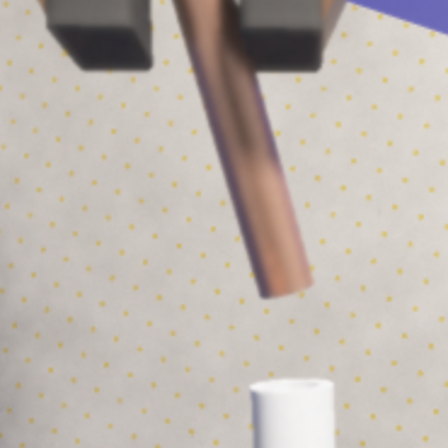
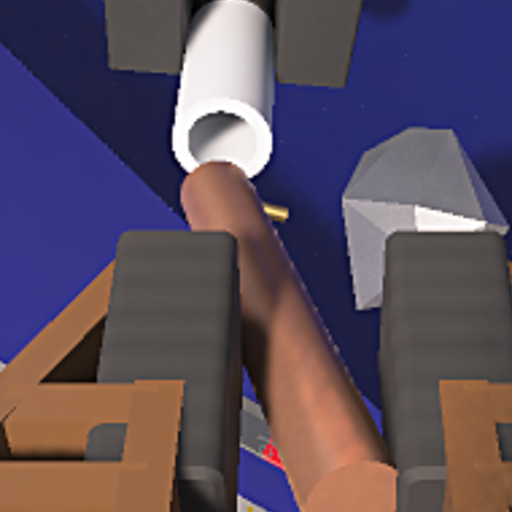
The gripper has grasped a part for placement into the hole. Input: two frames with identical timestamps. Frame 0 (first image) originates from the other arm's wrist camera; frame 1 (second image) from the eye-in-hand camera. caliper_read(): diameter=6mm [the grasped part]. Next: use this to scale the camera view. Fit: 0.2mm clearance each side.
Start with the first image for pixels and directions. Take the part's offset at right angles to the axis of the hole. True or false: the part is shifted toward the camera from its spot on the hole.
True
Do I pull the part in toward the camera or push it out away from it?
Push it out away from the camera, 1 mm.
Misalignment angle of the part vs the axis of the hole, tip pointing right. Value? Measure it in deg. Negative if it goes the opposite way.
14
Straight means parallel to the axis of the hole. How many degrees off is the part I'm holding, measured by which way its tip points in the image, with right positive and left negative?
14°
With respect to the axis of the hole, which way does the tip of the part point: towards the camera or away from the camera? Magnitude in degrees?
9° away
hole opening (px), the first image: (291, 385)
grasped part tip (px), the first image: (287, 289)
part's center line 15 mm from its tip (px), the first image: (246, 147)
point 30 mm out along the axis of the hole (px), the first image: (280, 97)
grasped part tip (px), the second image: (216, 194)
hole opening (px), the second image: (222, 142)
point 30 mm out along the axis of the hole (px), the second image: (202, 357)
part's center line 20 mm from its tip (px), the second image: (266, 306)
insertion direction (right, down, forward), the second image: [-0.01, -0.64, 0.77]
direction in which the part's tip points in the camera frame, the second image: [-0.24, -0.49, 0.84]
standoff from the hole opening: 10 mm
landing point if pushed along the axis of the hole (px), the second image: (222, 130)
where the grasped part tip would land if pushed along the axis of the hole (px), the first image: (291, 386)
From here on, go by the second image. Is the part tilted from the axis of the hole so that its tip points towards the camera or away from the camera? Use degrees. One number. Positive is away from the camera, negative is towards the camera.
11
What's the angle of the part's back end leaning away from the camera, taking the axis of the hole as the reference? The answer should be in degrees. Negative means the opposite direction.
-11
